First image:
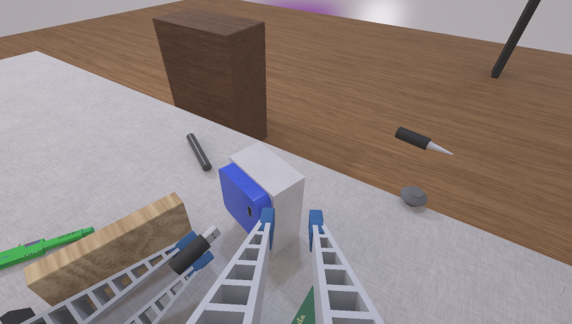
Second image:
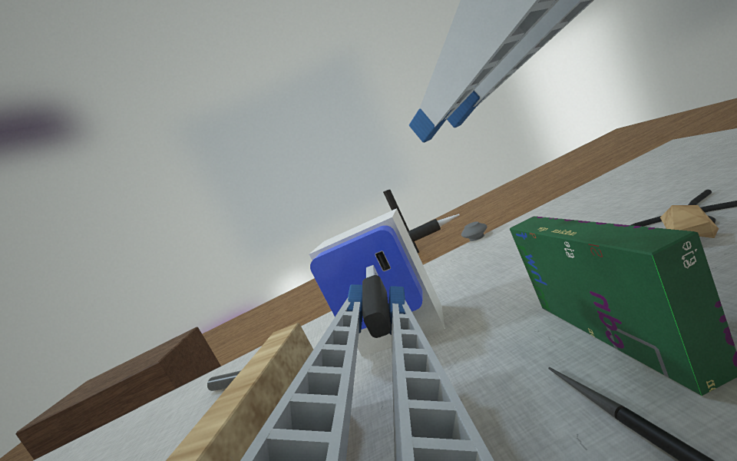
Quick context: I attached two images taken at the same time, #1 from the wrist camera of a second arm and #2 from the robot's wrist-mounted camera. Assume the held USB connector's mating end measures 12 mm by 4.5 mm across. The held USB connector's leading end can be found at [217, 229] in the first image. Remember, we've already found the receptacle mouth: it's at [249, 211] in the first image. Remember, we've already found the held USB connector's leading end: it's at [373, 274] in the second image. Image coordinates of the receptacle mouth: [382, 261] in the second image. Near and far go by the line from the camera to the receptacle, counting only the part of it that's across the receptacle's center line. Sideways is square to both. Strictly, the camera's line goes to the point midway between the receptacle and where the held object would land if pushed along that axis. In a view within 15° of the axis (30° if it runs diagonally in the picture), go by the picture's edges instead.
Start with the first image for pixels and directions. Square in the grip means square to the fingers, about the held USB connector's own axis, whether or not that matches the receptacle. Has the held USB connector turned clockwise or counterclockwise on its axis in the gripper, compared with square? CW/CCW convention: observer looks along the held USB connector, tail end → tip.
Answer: counterclockwise
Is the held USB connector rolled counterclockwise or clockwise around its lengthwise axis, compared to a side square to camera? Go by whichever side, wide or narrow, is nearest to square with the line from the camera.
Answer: counterclockwise
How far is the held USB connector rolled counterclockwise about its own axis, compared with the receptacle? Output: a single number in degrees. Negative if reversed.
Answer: -4
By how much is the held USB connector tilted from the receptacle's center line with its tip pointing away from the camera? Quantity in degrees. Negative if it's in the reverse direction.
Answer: -8
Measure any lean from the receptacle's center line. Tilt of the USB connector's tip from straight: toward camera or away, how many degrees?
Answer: Toward, 8°
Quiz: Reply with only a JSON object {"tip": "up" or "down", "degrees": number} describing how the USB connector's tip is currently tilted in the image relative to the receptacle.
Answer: {"tip": "up", "degrees": 12}
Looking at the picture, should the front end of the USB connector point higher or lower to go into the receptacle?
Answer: lower
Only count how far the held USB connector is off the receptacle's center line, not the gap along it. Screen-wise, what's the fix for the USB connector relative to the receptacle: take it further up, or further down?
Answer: Take it further down on the screen.
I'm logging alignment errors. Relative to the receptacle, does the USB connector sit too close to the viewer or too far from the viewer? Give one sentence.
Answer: It sits too close to the viewer.
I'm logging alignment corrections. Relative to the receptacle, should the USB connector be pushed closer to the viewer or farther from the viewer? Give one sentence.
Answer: It should be pushed farther from the viewer.
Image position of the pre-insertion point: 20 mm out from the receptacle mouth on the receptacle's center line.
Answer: [229, 223]
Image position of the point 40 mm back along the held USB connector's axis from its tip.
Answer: [175, 267]
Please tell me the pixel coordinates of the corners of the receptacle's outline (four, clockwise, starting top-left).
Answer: [247, 204], [250, 208], [251, 217], [248, 214]
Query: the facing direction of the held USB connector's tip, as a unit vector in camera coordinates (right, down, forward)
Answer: [0.67, -0.62, 0.41]
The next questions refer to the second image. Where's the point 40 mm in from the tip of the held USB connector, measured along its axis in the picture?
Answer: [376, 322]
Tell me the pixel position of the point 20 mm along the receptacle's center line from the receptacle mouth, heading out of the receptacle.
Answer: [378, 272]
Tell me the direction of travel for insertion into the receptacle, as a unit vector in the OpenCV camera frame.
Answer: [0.17, -0.22, 0.96]
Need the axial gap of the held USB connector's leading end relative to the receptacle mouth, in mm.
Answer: 31.3 mm
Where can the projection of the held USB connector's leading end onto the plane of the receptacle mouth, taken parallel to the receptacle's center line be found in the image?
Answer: [381, 257]
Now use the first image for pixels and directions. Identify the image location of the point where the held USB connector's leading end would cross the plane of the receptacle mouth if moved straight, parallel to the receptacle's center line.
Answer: [249, 209]
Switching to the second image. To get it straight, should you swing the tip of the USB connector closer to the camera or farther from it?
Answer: farther
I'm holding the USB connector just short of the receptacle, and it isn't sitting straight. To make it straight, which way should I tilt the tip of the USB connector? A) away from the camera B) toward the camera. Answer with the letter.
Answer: A
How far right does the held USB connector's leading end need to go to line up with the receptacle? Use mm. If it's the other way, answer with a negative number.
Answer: 1.9
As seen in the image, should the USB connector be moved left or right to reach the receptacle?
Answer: Right
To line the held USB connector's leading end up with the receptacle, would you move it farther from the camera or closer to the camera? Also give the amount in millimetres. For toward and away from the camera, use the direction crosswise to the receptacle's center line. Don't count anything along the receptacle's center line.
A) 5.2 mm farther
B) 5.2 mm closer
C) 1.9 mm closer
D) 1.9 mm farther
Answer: D
